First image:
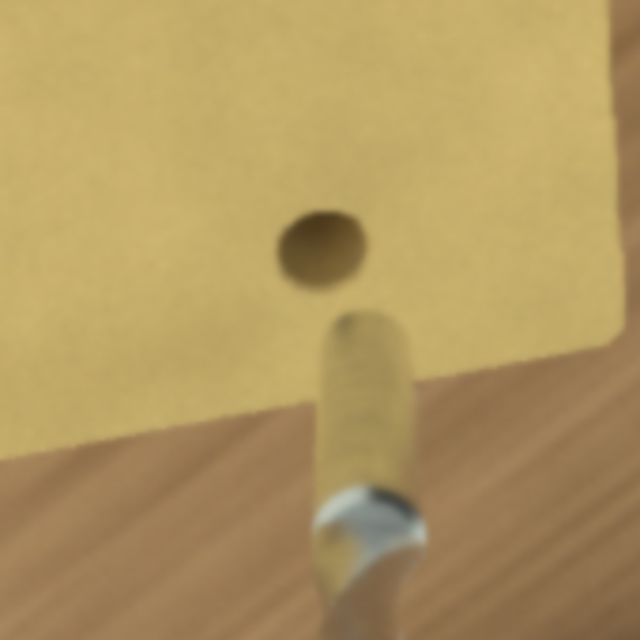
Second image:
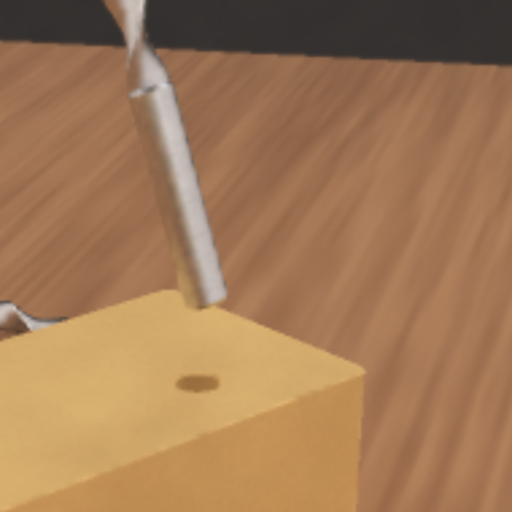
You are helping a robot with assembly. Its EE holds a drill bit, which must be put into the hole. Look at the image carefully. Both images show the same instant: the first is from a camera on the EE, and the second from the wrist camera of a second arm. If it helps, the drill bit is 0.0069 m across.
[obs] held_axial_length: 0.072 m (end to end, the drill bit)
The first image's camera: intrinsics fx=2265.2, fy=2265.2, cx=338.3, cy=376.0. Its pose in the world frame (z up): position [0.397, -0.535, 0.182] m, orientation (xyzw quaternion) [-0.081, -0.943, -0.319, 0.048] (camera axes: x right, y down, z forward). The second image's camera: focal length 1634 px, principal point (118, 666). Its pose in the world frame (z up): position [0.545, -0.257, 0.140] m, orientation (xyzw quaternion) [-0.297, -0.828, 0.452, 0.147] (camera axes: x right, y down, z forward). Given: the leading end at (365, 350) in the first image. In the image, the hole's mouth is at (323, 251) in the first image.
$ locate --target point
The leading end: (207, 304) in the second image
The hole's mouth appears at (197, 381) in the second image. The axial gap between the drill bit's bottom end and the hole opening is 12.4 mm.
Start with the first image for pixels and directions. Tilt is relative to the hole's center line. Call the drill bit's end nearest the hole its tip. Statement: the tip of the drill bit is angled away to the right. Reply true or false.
true
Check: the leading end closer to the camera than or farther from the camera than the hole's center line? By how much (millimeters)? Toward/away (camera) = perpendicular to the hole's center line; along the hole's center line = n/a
0.9 mm farther
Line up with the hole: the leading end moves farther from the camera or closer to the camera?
Closer
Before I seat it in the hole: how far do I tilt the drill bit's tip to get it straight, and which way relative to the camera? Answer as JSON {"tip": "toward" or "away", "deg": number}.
{"tip": "toward", "deg": 17}
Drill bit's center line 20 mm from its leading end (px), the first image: (367, 459)
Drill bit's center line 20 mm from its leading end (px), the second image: (172, 172)
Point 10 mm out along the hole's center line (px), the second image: (197, 320)
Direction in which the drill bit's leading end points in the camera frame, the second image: [0.28, 0.88, 0.39]
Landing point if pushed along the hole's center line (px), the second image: (207, 381)
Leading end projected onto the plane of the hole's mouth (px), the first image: (341, 256)
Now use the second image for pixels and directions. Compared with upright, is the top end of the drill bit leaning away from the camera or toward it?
away
